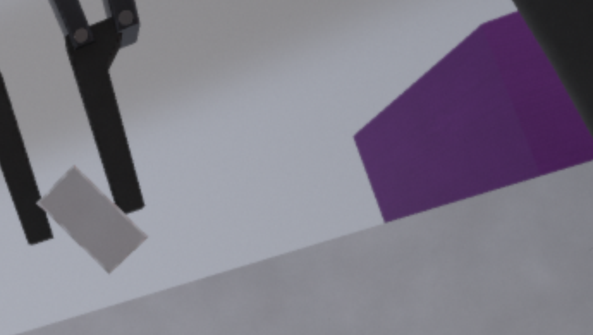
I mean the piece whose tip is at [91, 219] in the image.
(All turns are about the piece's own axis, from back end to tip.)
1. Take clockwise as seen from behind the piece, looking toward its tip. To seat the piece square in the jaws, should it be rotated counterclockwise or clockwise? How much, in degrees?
counterclockwise, 27°
